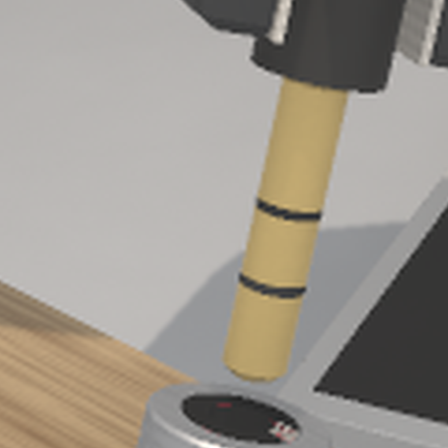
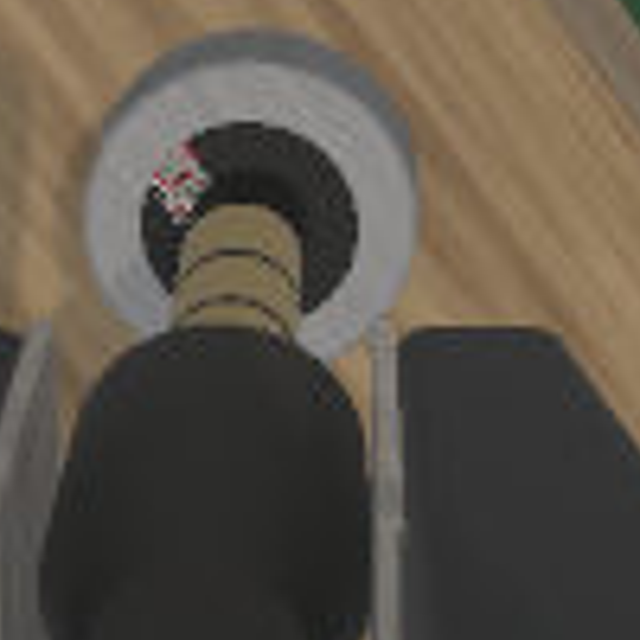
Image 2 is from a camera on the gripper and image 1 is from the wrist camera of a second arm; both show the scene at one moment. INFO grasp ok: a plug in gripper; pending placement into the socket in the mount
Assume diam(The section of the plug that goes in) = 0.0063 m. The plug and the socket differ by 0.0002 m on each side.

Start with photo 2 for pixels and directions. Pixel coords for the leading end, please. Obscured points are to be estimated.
(242, 256)
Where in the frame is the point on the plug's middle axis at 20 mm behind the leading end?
(227, 385)
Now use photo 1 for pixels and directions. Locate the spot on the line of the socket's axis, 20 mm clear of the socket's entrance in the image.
(288, 220)
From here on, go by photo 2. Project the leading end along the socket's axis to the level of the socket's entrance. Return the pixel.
(247, 228)
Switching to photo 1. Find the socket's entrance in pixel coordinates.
(240, 418)
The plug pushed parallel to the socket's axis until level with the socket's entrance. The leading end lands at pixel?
(241, 417)
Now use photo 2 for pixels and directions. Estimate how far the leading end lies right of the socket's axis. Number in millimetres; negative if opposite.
-0.1
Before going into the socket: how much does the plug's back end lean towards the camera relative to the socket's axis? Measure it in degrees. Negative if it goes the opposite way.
+2
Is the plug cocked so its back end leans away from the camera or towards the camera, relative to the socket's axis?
towards
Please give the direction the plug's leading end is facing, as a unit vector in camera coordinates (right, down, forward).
[0.01, -0.34, 0.94]
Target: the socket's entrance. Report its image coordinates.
(249, 227)
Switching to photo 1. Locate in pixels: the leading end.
(252, 373)
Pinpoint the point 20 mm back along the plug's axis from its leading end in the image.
(296, 175)
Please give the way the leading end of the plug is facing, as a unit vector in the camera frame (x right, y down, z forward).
[-0.21, 0.96, 0.20]
